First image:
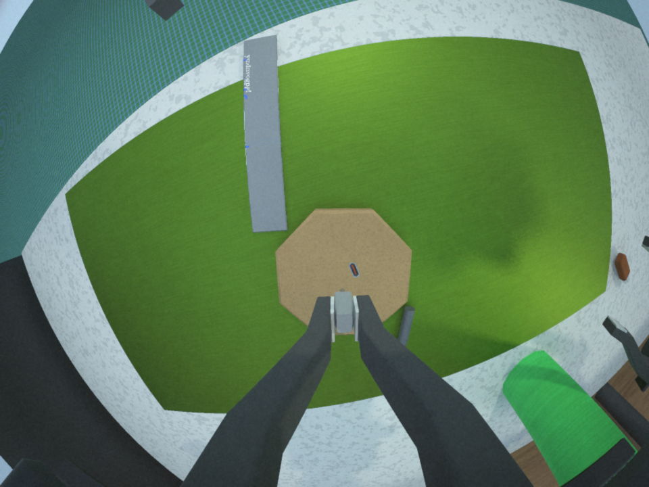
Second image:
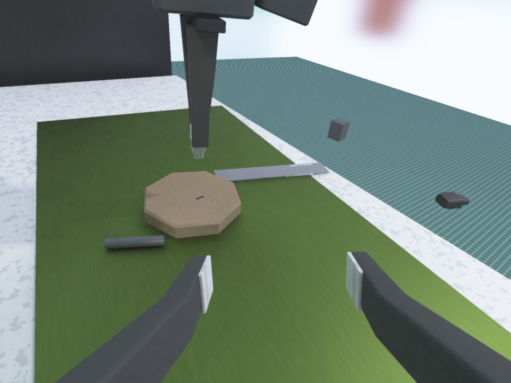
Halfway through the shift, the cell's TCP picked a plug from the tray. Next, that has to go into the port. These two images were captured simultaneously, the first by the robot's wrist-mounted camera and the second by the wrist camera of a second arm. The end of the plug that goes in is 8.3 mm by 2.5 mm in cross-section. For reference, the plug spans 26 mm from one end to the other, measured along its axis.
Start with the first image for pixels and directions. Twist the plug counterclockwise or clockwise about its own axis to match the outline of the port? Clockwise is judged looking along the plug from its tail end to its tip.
Counterclockwise
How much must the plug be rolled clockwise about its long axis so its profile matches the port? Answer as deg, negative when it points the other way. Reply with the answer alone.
-21
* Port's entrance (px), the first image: (354, 269)
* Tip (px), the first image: (342, 295)
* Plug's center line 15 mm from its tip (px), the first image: (343, 310)
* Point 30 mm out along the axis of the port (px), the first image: (358, 289)
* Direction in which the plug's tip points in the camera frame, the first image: [0.04, -0.23, 0.97]
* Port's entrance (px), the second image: (199, 197)
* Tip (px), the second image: (198, 157)
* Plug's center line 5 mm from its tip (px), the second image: (198, 152)
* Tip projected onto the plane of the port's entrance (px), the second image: (198, 192)
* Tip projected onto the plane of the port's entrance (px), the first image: (340, 270)
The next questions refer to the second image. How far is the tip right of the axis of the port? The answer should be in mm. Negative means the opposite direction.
-1
